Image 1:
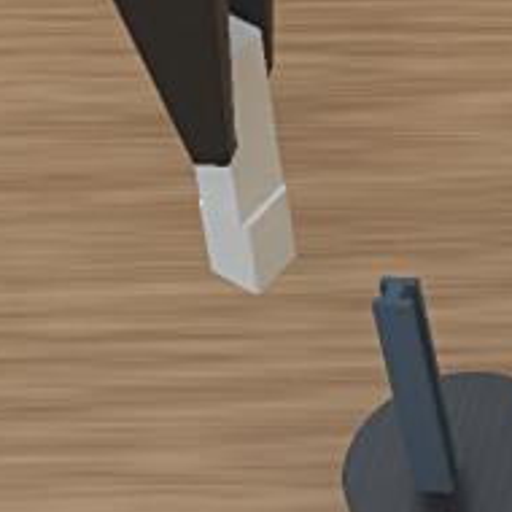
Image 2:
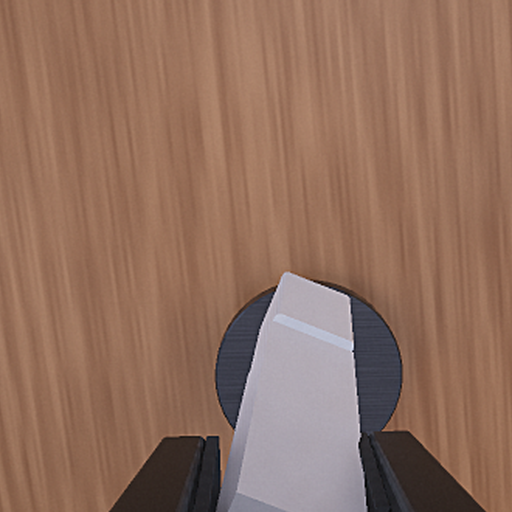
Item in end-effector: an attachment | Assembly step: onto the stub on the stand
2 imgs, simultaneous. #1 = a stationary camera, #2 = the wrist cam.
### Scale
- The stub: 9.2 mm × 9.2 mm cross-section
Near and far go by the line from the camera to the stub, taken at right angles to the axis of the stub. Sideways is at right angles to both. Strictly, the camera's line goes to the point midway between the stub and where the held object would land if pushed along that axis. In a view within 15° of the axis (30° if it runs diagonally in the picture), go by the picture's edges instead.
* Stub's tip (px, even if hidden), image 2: x=296, y=463
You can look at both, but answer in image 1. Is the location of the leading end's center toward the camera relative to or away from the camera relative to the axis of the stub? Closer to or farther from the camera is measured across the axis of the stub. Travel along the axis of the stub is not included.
Away
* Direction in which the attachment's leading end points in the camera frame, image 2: [0.06, -0.28, 0.96]
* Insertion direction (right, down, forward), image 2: [-0.01, -0.17, 0.99]
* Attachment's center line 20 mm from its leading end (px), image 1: x=245, y=208
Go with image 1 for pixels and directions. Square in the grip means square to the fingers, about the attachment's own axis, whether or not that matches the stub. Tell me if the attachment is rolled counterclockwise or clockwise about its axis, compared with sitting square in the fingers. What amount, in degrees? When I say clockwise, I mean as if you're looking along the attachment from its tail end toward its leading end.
Clockwise, 23°
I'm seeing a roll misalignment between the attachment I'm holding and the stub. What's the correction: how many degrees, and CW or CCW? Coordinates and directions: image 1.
23° CCW
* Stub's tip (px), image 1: x=394, y=289
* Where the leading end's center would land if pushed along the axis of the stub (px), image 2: x=303, y=309
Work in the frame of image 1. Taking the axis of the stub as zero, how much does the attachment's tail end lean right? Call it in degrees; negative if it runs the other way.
4
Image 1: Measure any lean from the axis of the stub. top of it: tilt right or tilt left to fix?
left
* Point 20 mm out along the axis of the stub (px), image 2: x=300, y=507
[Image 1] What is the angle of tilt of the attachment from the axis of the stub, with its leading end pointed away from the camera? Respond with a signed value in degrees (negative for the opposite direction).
7
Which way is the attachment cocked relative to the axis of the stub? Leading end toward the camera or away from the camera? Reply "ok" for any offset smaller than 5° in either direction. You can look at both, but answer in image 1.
Away
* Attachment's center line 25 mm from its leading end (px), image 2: x=300, y=364
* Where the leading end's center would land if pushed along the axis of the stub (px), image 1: x=257, y=276
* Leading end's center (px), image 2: x=304, y=314
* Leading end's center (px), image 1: x=254, y=262
